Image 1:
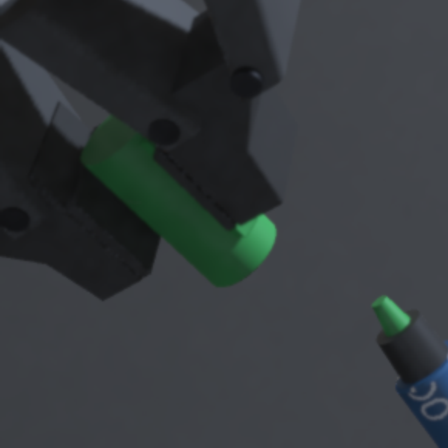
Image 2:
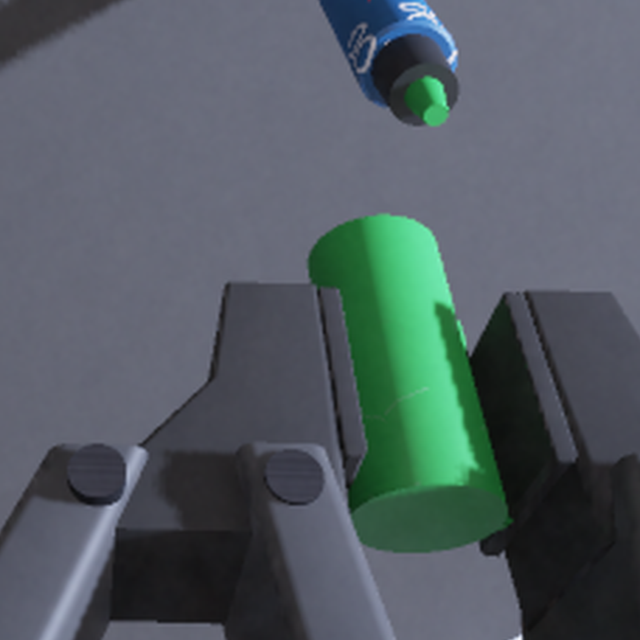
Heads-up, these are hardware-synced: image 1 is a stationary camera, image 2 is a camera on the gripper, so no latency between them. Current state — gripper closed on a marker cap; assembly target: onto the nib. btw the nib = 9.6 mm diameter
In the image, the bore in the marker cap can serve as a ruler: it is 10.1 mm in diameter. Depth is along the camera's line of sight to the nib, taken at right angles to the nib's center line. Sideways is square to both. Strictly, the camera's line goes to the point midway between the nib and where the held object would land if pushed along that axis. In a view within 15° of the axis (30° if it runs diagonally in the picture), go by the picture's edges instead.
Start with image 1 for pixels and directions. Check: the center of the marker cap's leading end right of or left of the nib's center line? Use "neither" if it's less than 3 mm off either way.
left
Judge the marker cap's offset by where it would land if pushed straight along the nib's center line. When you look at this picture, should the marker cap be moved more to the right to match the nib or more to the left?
right
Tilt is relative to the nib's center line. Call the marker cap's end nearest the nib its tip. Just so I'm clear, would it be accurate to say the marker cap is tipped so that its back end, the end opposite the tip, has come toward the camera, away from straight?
Yes
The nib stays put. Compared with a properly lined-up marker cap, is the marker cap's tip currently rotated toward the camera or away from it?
The tip is rotated 13° away from the camera.
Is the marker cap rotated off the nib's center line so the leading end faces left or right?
right
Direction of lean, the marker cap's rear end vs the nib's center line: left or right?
left
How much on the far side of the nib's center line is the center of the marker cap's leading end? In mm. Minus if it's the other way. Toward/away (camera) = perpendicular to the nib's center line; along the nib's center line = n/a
-0.4
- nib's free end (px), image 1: [378, 301]
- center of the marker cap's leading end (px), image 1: [243, 254]
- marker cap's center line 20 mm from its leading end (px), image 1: [161, 175]
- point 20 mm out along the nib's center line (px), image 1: [310, 207]
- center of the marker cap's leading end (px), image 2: [370, 256]
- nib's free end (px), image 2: [435, 115]
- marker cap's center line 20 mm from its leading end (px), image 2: [404, 417]
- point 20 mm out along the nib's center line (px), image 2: [487, 201]
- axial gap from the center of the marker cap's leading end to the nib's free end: 20.4 mm
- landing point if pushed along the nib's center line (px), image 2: [336, 163]
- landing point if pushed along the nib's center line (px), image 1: [316, 350]
